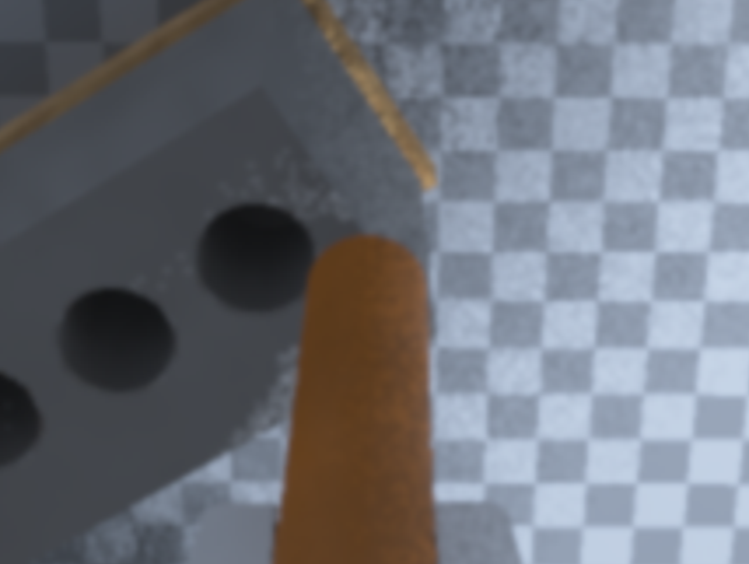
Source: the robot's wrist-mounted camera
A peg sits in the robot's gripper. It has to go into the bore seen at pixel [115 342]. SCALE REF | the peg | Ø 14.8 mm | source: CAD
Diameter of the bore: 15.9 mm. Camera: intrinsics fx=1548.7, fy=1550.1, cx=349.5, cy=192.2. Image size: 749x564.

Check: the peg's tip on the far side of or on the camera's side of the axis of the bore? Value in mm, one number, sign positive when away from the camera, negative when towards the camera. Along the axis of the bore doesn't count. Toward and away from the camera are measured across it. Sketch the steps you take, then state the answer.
Tip at (367, 289), bore at (115, 342)
Gap along the axis ≈ 12.0 mm
Pushed straight in, it lands at (367, 249)
Its miss has a component of 133.9 px towards the camera
Scale that way ≈ 6.78 px/mm
Offset = 133.9 / 6.78 = 19.7 mm
Final answer: -19.7

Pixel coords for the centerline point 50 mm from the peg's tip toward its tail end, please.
(356, 519)

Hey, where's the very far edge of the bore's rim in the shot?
(108, 393)

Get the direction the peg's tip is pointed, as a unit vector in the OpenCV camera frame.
[0.03, -0.37, 0.93]
